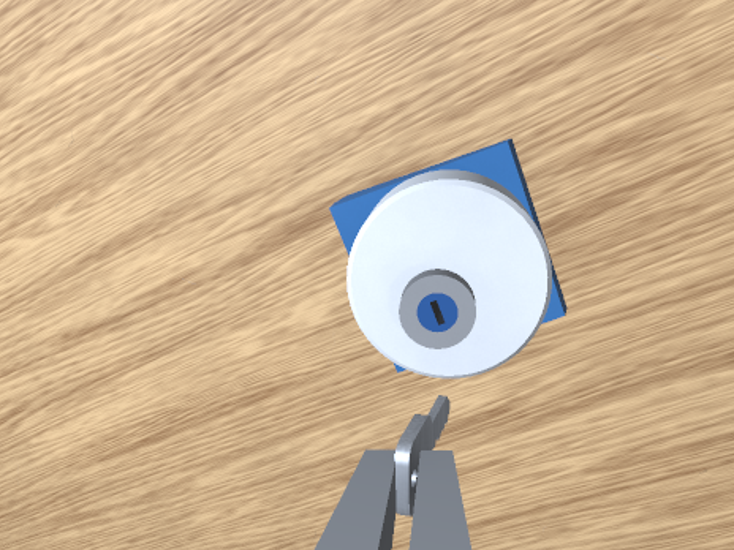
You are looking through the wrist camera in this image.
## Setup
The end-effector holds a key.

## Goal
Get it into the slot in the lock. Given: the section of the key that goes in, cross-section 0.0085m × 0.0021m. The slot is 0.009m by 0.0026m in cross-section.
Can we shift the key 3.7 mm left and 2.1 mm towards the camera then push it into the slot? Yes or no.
No. Swing the key's tail end 13° right and 5° towards the camera, pivoting on its tip. Roll it 21° counterclockwise, as seen from its tail end. Then make that move, and push it straight in.
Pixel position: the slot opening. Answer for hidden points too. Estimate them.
(437, 312)
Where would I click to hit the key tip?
(445, 405)
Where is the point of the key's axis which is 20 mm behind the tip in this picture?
(424, 444)
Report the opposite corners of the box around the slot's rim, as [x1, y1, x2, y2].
[429, 299, 445, 325]
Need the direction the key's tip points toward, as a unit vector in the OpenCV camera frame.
[0.24, -0.37, 0.90]
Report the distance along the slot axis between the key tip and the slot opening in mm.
74.1 mm
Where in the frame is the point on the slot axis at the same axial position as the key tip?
(431, 396)
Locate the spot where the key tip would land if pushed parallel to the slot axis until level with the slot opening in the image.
(447, 318)
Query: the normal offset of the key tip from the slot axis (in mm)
4.3
